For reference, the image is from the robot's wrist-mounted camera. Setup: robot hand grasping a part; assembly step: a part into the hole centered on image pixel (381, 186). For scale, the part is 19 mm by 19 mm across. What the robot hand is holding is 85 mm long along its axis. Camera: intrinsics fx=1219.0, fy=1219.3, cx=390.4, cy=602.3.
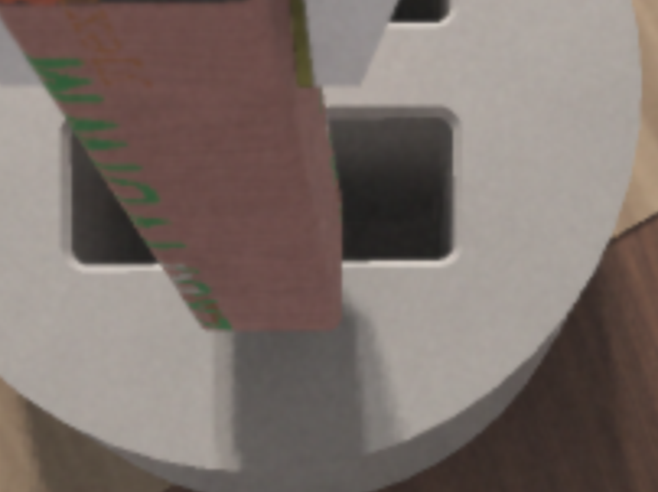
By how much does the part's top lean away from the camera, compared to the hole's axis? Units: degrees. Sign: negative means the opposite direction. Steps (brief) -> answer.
If it were straight, the part would be seen about 17° from end-on
It's seen about 20° from end-on
Its top leans 20 - 17 = 3° away from the camera, so its tip points towards the camera
=> +3

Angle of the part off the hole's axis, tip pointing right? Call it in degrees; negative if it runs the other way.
+1

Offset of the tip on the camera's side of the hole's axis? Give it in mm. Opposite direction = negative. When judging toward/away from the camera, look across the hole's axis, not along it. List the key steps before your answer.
Tip at x=269, y=260, hole at x=381, y=186
Gap along the axis ≈ 7.2 mm
Pushed straight in, it lands at x=275, y=276
Its miss has a component of 71.6 px towards the camera
Scale that way ≈ 7.2 px/mm
Offset = 71.6 / 7.2 = 9.9 mm
=> +9.9

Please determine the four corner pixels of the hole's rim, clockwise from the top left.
x=308, y=115, x=453, y=113, x=455, y=257, x=310, y=259

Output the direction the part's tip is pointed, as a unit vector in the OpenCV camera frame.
[0.02, 0.05, 1.00]

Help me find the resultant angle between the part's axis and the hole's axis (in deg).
3°
